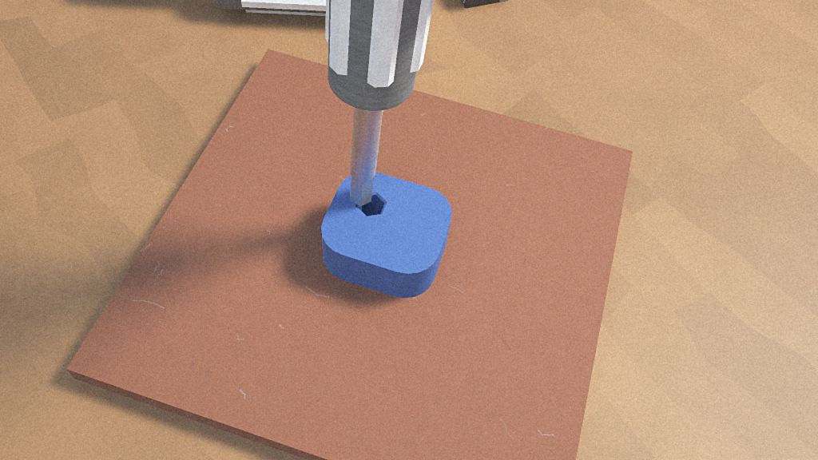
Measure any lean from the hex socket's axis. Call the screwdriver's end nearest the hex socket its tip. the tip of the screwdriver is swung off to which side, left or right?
left
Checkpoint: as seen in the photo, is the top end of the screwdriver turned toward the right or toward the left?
right
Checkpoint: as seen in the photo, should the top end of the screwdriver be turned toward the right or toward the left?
left
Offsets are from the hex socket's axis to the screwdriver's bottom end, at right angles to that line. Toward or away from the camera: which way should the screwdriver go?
Toward the camera
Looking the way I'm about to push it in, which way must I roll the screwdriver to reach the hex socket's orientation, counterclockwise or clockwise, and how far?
Clockwise, 20°.
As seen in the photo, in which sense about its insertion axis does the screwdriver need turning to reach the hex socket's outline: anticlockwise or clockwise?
clockwise
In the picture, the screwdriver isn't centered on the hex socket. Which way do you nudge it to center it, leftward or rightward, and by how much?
Rightward, 2.5 mm
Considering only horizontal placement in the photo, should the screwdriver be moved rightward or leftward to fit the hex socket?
It should be moved rightward.
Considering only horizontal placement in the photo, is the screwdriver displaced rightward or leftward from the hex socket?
It's displaced leftward.
